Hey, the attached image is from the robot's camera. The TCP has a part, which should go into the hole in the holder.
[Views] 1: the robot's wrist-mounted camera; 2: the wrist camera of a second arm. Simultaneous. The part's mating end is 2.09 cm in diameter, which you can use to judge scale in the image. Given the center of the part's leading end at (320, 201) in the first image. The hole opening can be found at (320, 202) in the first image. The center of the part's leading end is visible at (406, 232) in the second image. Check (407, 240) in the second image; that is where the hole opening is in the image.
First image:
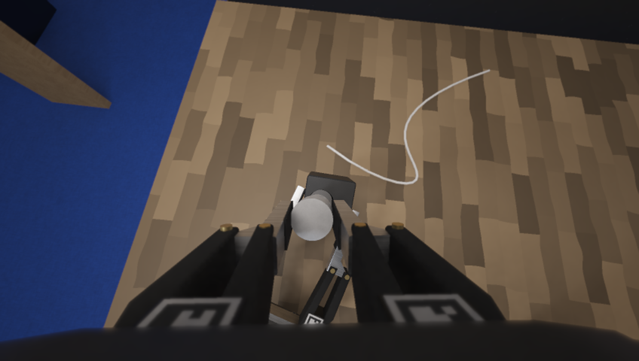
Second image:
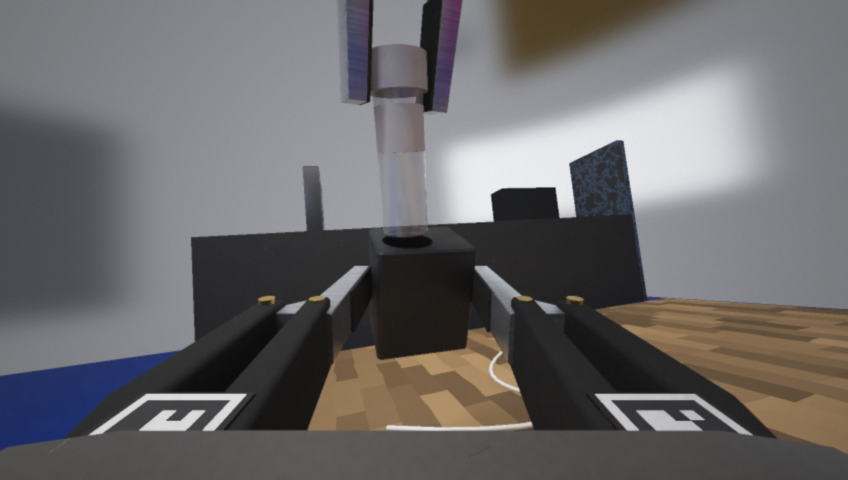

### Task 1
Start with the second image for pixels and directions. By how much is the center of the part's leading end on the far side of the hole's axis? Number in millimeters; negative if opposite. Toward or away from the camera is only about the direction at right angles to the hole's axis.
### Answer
1.9
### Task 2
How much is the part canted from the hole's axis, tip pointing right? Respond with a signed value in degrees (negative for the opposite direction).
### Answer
5
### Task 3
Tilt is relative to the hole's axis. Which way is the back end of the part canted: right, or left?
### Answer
It's canted left.
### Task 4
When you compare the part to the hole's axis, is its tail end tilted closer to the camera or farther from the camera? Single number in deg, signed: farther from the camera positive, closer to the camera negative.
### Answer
1
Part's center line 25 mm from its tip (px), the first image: (318, 205)
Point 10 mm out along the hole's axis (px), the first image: (320, 204)
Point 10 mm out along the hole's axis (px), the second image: (408, 219)
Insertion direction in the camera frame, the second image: [-0.04, 0.95, 0.31]
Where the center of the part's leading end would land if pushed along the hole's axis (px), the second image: (405, 239)
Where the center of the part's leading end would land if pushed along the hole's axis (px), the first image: (320, 200)
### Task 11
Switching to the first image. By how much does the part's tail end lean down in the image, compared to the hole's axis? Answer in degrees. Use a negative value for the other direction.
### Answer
-3
